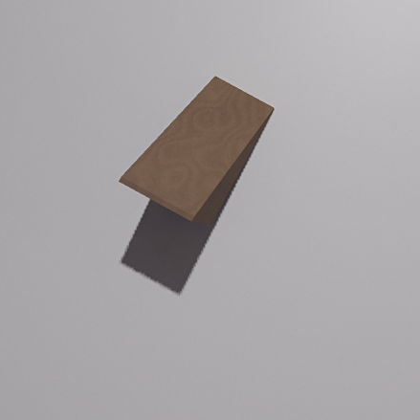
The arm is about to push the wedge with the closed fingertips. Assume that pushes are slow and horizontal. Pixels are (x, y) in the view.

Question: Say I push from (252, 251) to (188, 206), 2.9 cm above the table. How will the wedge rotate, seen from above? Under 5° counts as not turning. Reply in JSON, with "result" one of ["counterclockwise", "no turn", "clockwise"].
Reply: {"result": "clockwise"}
